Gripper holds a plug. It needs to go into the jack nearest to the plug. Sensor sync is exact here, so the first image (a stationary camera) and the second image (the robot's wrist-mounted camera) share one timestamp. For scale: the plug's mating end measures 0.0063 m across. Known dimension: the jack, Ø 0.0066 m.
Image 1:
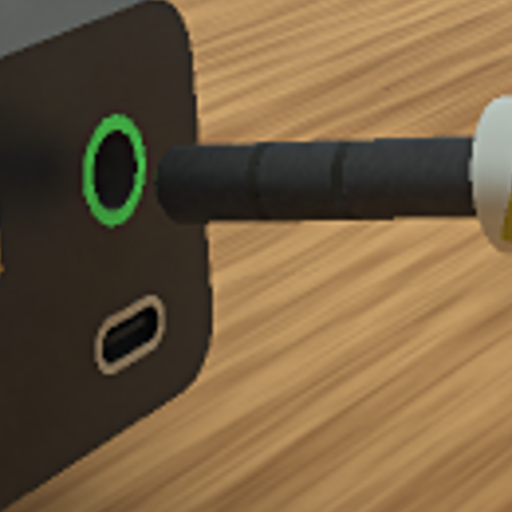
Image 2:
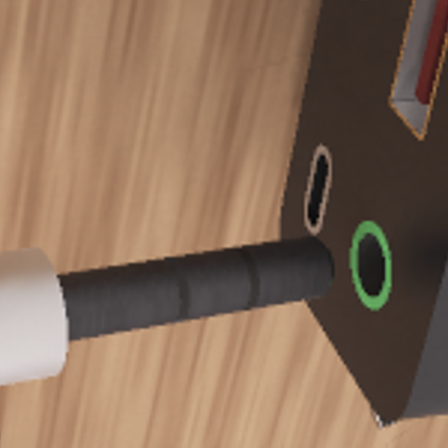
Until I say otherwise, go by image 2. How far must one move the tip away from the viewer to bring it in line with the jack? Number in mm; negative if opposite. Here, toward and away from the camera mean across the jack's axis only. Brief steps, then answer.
Image 2: tip at [323, 265], jack at [371, 265]
Image 1: tip at [169, 185], jack at [114, 170]
Let g be the gap along the axis, d the offset away from image 2's camera, and s the offset downward in image 2
s ≈ -0.4 mm
In image 2 it looks 4.8 mm out along the axis: 0.9 g + 0.44 d = 4.8
In image 1 it looks 0.7 mm across the axis (down is positive): 0.56 d - 0.83 s = 0.7
Solving: g = 5.0 mm, d = 0.7 mm
Final answer: -0.7
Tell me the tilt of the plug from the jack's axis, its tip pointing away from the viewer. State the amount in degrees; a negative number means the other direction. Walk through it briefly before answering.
If it were straight, the plug would be seen about 66° from end-on
It's seen about 60° from end-on
Its tail end leans 66 - 60 = 6° toward the viewer, so its tip points away from the viewer
Final answer: +6
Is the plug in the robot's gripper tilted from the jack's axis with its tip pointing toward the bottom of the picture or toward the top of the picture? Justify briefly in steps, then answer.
Tip at [323, 265]
30 mm back along its center line: [43, 311]
If it were straight, that would be at [32, 289]
The difference has a component of 22.8 px toward the bottom of the picture
At about 10.74 px/mm, that's 22.8 / 10.74 = 2.1 mm
Its tail end leans asin(2.1 / 30) = 4° that way, so its tip points toward the top of the picture
Final answer: up
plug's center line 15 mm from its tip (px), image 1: [334, 180]
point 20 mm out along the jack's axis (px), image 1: [336, 193]
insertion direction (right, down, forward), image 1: [-0.95, -0.12, 0.29]
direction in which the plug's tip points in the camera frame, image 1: [-0.94, -0.01, 0.34]
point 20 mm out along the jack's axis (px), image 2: [184, 280]
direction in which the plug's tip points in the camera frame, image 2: [0.91, -0.13, 0.40]
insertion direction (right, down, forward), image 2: [0.95, -0.07, 0.31]
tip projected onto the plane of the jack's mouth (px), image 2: [367, 261]
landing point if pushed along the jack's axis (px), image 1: [115, 179]
